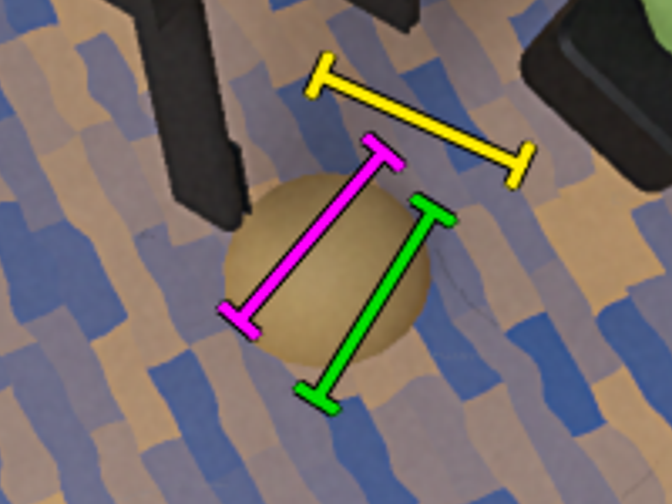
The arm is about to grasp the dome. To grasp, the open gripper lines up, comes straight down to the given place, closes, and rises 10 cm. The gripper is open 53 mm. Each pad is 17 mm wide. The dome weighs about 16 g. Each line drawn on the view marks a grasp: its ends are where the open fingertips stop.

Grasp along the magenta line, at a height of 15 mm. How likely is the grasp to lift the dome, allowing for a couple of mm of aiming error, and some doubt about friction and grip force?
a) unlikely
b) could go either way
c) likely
a
